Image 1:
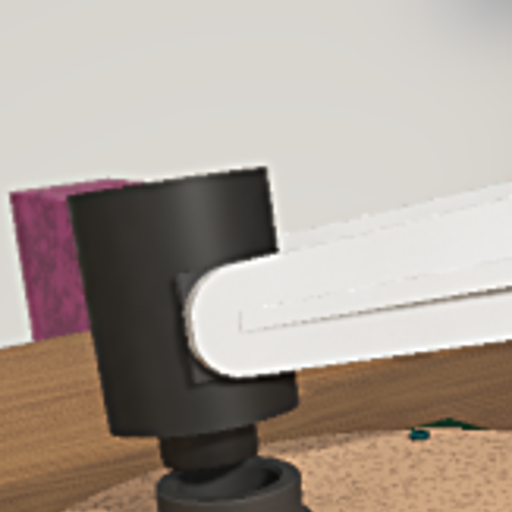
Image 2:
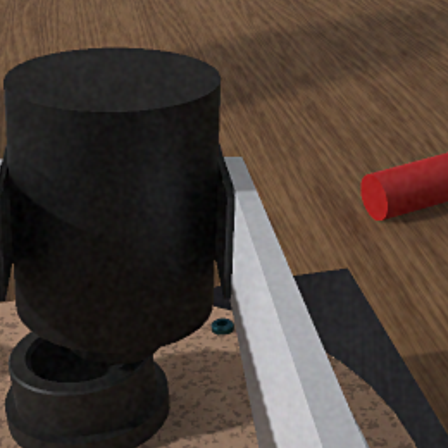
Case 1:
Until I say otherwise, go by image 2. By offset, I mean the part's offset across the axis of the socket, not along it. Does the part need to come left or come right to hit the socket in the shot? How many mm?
Left, 6.5 mm
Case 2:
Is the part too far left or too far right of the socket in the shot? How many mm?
Right, 6.5 mm
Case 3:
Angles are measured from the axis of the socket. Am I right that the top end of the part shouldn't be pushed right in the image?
Yes
